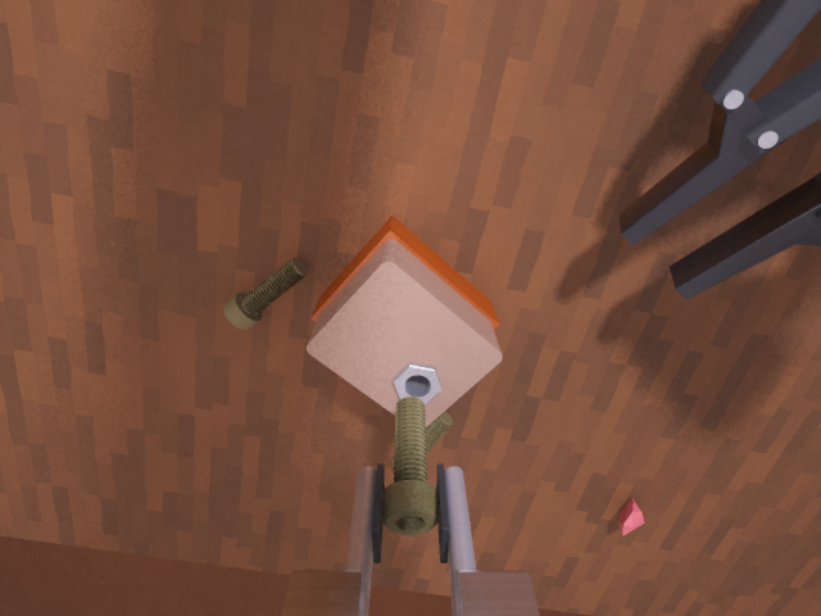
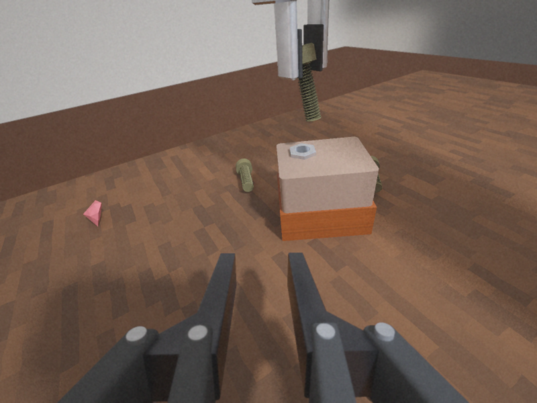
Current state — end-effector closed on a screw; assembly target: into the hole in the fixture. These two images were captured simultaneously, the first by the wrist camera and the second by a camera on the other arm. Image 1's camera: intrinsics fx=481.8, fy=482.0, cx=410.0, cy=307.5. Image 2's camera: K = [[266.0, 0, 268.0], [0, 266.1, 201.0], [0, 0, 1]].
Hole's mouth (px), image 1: [417, 386]
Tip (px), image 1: [410, 405]
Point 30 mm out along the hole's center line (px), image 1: [418, 439]
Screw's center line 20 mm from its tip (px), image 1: [410, 457]
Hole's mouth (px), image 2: [302, 149]
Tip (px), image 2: [313, 119]
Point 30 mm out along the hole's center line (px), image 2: [301, 104]
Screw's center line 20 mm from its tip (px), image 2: [306, 85]
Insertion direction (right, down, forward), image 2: [0.09, 0.79, 0.61]
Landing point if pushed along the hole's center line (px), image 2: [313, 150]
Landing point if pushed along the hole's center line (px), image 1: [410, 371]
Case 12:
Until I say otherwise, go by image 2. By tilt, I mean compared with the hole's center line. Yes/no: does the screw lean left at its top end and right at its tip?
yes
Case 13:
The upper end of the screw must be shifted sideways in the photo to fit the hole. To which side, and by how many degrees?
Right, 11°
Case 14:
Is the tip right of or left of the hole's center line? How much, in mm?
6.9 mm right
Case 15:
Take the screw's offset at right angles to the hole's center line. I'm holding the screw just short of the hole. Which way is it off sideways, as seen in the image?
Right.
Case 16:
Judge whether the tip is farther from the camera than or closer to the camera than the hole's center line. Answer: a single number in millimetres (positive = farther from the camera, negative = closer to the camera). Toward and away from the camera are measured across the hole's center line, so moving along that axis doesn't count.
-2.2
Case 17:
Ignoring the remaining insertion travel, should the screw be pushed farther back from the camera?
Yes.
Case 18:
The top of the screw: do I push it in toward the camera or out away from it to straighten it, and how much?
In toward the camera, 10 degrees
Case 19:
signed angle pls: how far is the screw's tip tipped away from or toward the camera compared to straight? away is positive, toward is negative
-10°
